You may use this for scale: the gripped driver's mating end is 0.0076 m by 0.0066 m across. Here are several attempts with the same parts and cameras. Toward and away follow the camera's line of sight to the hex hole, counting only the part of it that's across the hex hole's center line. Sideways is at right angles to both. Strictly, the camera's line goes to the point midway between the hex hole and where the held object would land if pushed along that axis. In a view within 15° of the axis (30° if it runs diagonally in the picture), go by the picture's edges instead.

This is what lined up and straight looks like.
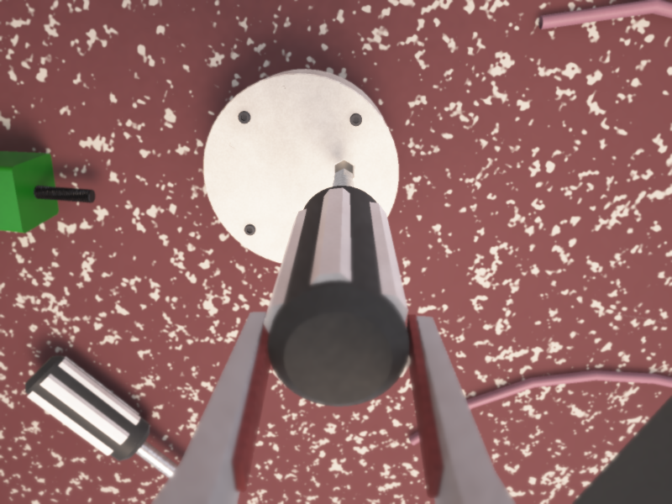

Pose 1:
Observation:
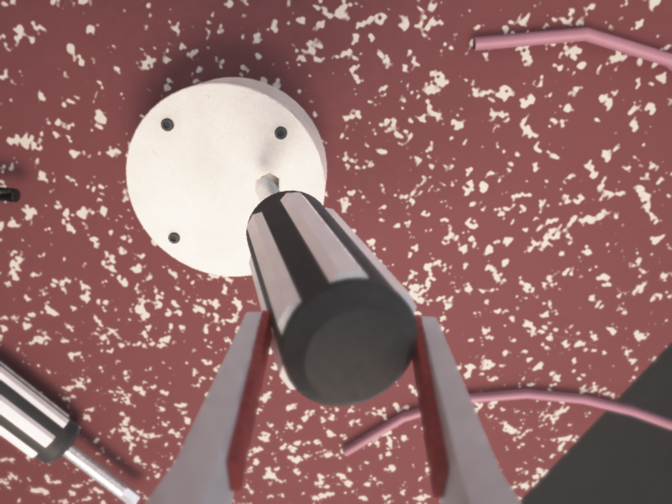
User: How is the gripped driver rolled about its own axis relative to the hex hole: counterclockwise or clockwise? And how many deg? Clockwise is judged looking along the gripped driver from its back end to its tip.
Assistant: 4 degrees clockwise
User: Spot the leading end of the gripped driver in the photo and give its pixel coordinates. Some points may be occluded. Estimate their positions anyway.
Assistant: (264,185)
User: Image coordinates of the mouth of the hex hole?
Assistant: (269,183)
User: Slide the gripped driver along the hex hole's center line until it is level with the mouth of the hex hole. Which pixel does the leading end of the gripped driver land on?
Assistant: (268,178)

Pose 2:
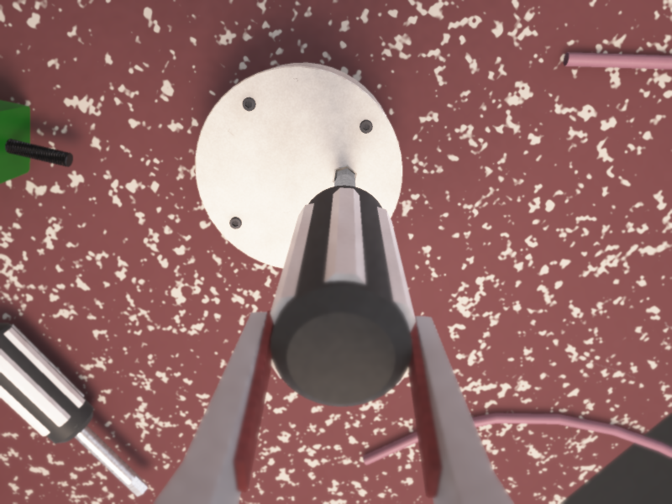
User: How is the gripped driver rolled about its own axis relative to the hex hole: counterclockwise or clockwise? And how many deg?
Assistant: 0 degrees
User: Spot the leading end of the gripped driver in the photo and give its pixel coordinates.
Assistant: (345,177)
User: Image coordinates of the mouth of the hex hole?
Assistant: (344,177)
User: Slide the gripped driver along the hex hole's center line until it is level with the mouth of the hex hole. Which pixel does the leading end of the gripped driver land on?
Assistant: (345,177)

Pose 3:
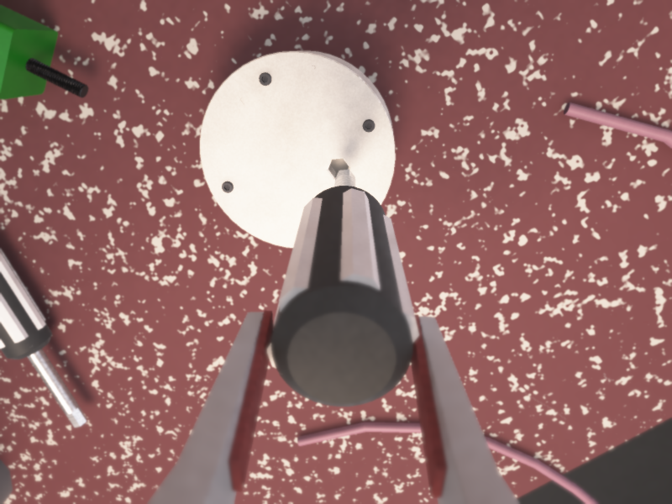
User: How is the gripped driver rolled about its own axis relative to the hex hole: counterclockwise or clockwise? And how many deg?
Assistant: 0 degrees
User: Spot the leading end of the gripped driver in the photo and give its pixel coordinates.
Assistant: (345,178)
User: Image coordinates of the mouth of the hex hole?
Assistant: (338,168)
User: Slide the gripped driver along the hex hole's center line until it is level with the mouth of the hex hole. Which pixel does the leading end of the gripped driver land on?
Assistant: (347,171)

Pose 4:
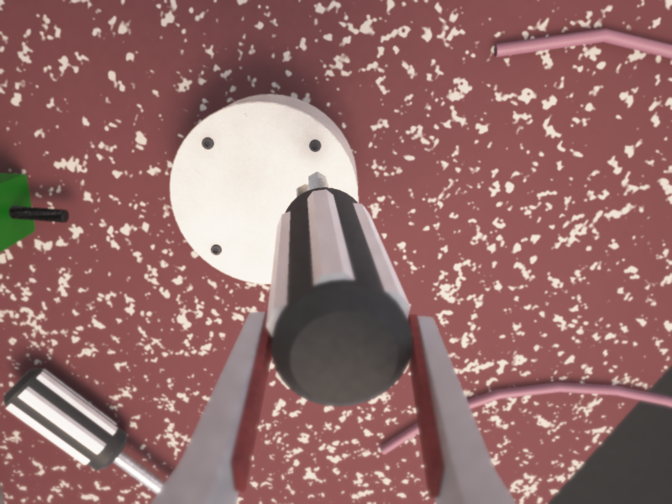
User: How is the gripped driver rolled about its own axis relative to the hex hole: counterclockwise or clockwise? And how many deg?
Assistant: 0 degrees
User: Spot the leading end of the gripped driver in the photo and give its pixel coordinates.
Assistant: (317,181)
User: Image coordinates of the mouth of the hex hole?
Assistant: (305,194)
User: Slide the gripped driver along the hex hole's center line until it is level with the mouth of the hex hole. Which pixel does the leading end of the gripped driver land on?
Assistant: (319,171)

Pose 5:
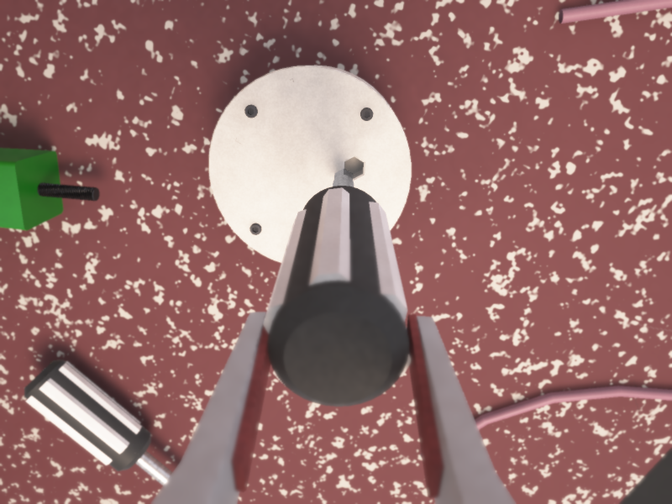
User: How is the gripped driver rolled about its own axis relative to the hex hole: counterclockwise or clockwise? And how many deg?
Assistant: 1 degree counterclockwise
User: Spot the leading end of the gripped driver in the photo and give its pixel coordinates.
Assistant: (343,178)
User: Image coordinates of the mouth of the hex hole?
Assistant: (353,168)
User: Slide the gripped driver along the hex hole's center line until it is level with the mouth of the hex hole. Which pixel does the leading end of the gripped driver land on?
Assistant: (344,175)
